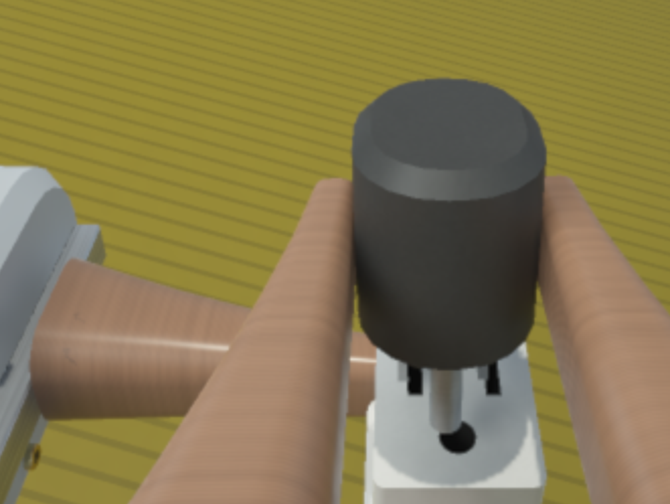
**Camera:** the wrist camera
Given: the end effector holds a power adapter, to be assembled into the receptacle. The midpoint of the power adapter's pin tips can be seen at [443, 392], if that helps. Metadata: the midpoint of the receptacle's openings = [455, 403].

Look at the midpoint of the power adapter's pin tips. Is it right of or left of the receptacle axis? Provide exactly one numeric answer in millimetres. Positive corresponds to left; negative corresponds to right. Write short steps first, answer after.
Tip at [443, 392], receptacle at [455, 403]
Gap along the axis ≈ 4.1 mm
Pushed straight in, it lands at [442, 408]
Its miss has a component of 12.6 px left
Scale that way ≈ 6.29 px/mm
Offset = 12.6 / 6.29 = 2.0 mm
=> 2.0
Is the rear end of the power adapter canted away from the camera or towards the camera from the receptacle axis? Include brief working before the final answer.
If it were straight, the power adapter would be seen about 37° from end-on
It's seen about 44° from end-on
Its rear end leans 44 - 37 = 7° away from the camera, so its tip points towards the camera
=> away
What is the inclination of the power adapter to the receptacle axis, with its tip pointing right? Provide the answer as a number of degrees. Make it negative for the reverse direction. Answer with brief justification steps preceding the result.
Tip at [443, 392]
30 mm back along its center line: [446, 233]
If it were straight, that would be at [454, 251]
The difference has a component of 9.6 px left
At about 7.16 px/mm, that's 9.6 / 7.16 = 1.3 mm
Its rear end leans asin(1.3 / 30) = 2° that way, so its tip points right
=> 2
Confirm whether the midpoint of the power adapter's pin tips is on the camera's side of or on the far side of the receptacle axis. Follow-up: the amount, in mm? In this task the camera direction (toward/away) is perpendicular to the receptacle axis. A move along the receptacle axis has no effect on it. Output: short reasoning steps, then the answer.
Tip at [443, 392], receptacle at [455, 403]
Gap along the axis ≈ 4.1 mm
Pushed straight in, it lands at [442, 408]
Its miss has a component of 6.9 px towards the camera
Scale that way ≈ 5.5 px/mm
Offset = 6.9 / 5.5 = 1.3 mm
=> 1.3 mm to the camera's side
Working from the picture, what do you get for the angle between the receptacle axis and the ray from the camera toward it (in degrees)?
36
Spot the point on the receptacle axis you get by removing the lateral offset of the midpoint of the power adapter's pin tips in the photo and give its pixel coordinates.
[456, 386]
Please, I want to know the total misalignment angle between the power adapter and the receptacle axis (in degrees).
7
